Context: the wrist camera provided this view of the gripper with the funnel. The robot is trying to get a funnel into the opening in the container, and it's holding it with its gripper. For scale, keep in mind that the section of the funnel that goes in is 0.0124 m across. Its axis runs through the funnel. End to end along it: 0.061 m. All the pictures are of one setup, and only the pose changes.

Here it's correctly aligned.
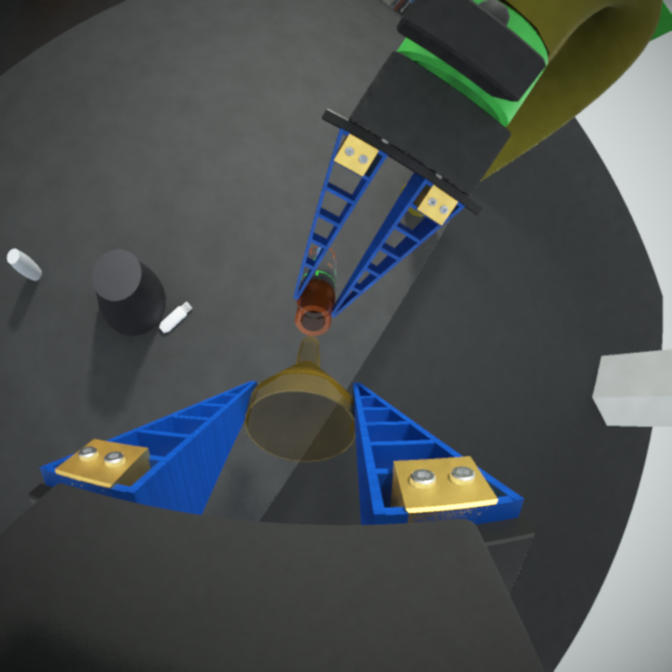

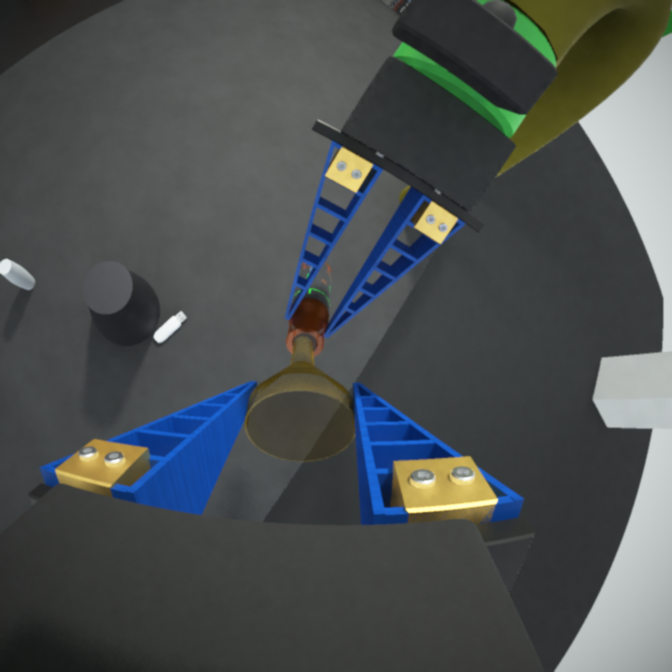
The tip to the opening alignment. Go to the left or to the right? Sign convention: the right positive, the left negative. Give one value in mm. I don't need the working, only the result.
1.0
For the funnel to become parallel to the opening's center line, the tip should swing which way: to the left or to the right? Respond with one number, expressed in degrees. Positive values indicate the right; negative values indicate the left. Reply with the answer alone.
4
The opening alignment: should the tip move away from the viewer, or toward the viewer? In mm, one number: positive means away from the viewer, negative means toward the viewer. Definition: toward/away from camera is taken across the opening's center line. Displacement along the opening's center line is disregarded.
5.7
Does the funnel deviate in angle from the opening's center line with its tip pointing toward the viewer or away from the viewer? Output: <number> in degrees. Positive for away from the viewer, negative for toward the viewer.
1
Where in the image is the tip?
(303,343)
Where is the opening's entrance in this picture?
(304,343)
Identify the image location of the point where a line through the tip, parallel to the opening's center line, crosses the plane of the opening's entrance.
(304,335)
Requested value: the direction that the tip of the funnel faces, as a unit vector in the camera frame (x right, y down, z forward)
[-0.06, -0.56, 0.83]
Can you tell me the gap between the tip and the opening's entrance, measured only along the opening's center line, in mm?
7.8

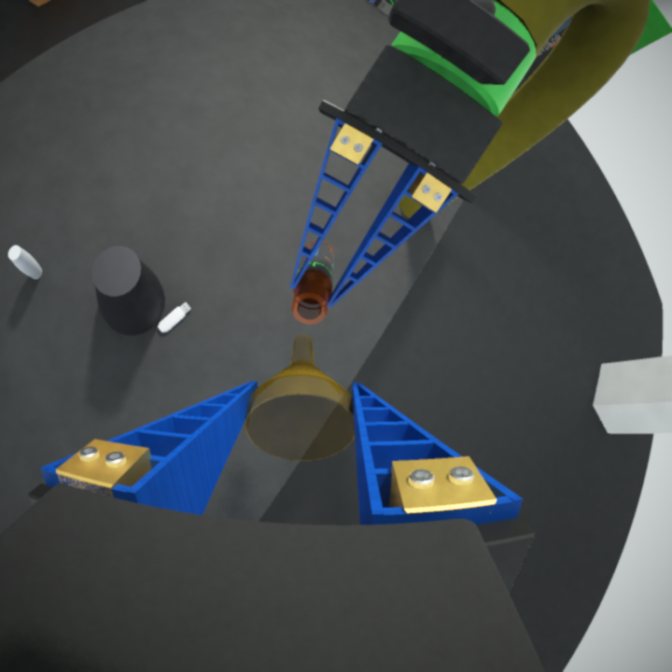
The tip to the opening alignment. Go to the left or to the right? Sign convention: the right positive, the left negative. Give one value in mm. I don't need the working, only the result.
0.5
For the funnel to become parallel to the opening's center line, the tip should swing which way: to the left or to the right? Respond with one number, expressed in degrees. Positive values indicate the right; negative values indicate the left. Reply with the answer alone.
5
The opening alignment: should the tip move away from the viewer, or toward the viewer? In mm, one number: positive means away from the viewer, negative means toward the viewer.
-5.6
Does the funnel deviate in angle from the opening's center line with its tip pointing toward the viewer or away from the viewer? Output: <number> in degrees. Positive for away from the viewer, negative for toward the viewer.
-3
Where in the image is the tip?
(303,341)
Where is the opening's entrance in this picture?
(309,309)
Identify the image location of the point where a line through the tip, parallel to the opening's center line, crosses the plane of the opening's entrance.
(307,316)
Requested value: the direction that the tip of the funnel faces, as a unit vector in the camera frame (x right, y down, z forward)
[-0.06, -0.59, 0.80]
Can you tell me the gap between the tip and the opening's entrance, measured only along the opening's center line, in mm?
26.6

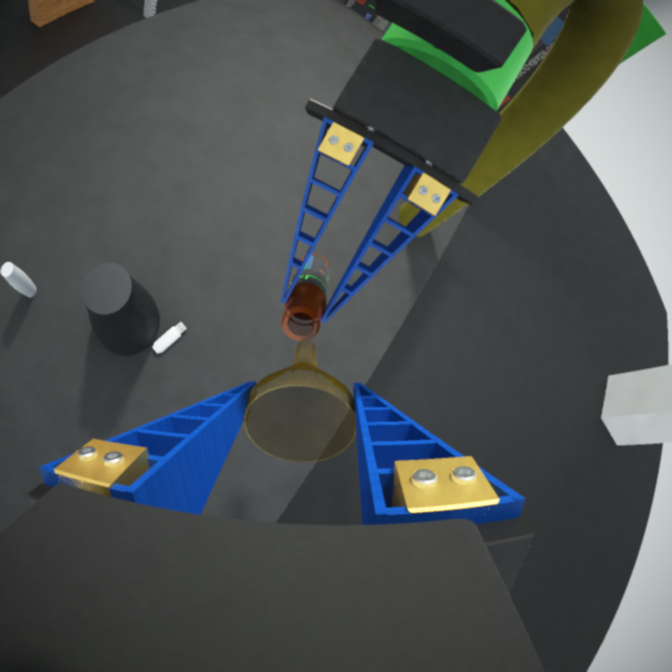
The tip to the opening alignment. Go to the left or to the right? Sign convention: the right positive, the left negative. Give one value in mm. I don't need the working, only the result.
-5.4
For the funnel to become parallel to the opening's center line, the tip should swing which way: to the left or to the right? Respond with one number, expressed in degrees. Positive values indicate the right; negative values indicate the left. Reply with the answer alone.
3
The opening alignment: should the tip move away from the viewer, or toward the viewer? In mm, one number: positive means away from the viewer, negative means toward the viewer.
-9.0
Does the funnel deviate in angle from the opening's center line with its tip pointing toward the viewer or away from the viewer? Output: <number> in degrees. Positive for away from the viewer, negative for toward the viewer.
-1
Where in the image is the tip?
(306,346)
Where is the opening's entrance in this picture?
(300,324)
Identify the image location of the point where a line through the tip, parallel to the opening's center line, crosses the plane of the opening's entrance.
(307,340)
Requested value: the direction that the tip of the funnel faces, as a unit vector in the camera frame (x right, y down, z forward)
[-0.03, -0.51, 0.86]
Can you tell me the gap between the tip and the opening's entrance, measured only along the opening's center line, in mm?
7.5

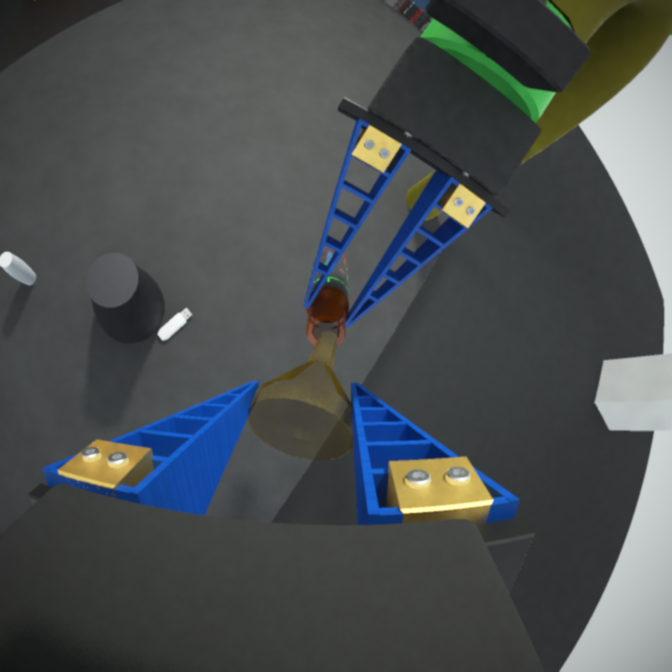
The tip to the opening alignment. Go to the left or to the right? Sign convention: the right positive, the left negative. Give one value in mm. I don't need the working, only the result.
-1.6
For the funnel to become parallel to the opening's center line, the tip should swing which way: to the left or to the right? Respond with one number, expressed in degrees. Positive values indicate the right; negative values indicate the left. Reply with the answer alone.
-10
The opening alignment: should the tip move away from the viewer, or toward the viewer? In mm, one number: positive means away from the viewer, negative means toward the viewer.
-0.7
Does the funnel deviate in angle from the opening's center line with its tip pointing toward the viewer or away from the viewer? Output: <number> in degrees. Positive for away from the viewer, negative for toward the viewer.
-8
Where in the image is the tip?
(328,337)
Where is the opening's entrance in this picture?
(325,332)
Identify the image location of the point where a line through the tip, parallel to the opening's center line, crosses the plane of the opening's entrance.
(328,333)
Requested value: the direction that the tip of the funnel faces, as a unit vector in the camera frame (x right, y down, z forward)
[0.18, -0.64, 0.74]
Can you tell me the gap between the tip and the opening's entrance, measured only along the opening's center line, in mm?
3.9

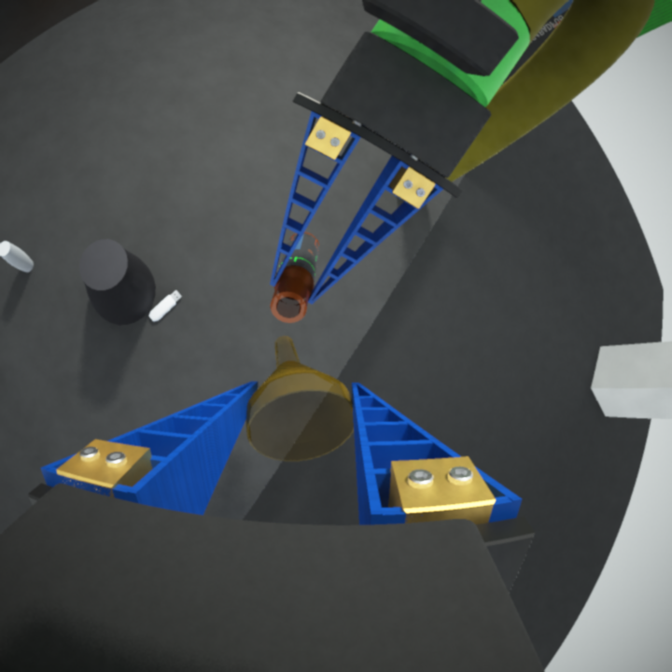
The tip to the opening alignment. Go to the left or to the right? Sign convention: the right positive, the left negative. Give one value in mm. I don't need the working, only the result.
-1.8
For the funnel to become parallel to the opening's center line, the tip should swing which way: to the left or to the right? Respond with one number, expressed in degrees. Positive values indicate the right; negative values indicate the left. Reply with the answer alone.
14
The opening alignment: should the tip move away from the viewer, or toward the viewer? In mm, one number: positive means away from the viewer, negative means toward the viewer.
-6.8
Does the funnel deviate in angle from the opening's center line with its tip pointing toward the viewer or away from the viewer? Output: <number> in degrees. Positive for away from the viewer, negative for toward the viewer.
4
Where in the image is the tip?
(283,343)
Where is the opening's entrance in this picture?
(288,307)
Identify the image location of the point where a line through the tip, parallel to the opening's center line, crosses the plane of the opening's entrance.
(289,317)
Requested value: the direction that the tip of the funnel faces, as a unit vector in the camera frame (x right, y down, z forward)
[-0.25, -0.56, 0.79]
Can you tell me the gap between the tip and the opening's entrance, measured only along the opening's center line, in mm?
24.8

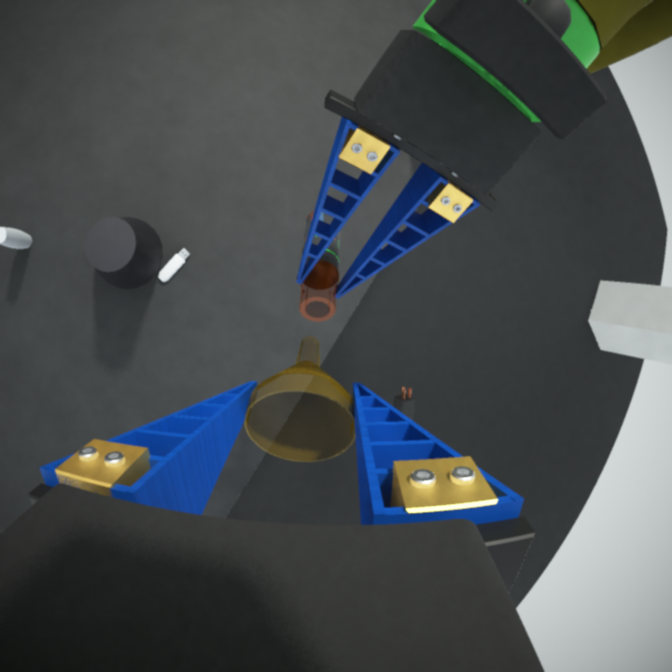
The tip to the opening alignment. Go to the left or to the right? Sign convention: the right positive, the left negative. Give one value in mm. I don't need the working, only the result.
3.0
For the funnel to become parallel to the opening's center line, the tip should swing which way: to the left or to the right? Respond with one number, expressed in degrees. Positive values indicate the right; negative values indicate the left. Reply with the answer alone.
-2
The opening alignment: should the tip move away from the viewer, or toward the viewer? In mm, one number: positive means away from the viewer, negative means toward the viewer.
2.4
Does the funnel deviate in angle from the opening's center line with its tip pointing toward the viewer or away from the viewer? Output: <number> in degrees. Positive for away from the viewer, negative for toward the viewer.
16
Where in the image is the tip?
(310,343)
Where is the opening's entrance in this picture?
(317,309)
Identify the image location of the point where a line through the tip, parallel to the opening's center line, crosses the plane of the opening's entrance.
(312,306)
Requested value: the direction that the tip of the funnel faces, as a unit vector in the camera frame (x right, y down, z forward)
[0.01, -0.56, 0.83]
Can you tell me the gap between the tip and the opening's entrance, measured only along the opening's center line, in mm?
27.4
